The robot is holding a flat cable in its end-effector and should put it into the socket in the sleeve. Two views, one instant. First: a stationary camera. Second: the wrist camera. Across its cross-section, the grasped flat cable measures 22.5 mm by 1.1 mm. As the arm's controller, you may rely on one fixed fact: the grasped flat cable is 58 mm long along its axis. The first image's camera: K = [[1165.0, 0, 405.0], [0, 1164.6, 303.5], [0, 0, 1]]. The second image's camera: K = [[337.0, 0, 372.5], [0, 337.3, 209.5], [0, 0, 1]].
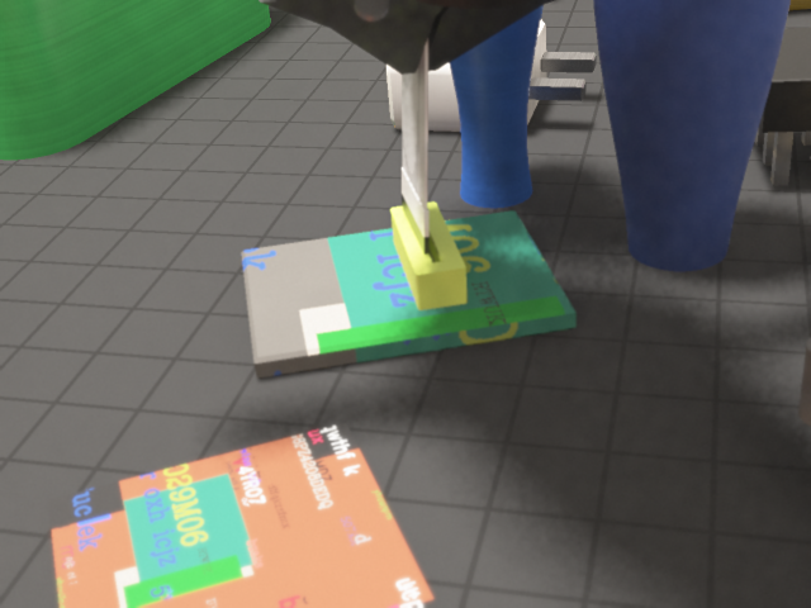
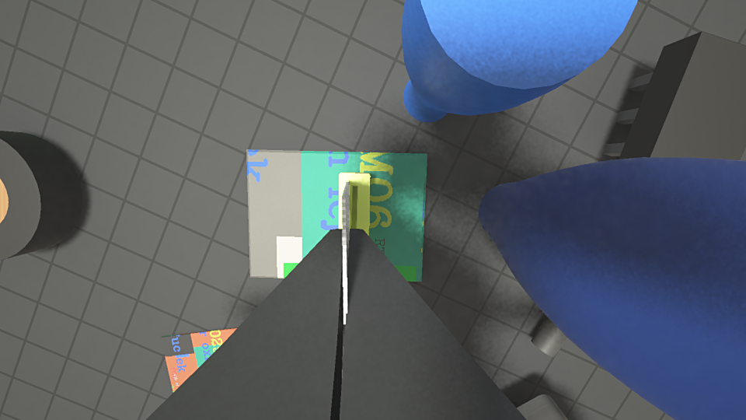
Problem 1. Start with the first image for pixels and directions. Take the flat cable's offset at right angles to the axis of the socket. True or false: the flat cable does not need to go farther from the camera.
True

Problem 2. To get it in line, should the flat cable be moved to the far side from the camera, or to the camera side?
To the camera side, 2 mm.

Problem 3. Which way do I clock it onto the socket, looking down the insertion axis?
Clockwise

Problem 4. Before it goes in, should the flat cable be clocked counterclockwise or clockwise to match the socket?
clockwise

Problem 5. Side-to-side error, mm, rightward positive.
-2 mm

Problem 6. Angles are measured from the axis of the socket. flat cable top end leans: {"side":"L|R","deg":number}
{"side":"R","deg":4}

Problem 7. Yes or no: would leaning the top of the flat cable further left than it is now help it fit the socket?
yes
